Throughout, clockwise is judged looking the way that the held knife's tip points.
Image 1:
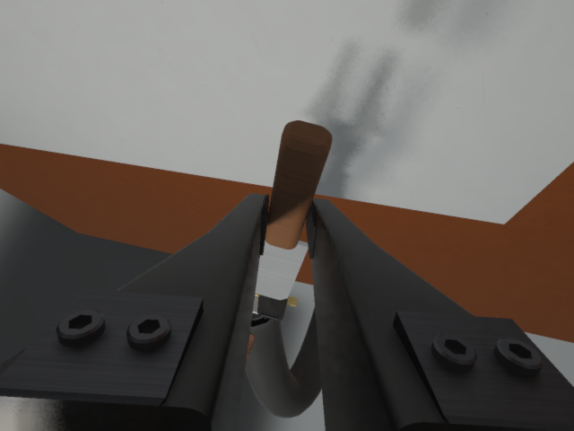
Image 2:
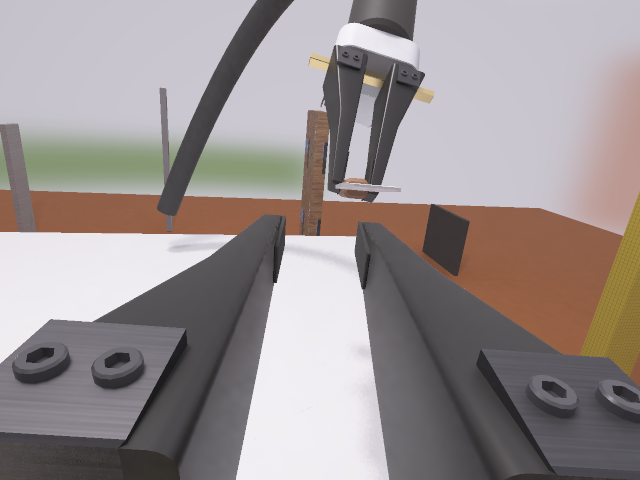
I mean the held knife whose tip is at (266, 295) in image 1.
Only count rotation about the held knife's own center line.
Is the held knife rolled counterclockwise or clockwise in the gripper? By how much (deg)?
clockwise, 10.4°
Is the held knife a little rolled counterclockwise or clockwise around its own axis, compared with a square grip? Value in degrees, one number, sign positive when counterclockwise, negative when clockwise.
-10.4
